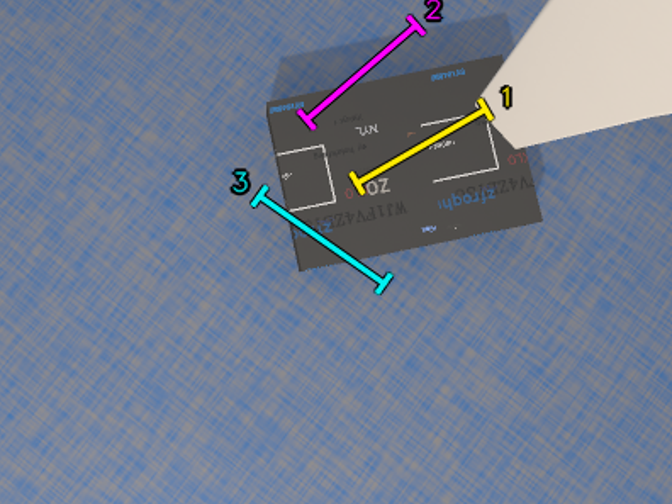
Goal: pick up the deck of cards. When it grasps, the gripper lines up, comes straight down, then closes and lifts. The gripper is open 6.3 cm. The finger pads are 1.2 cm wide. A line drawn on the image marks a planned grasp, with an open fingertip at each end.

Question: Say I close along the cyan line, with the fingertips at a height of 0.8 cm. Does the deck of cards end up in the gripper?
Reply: No
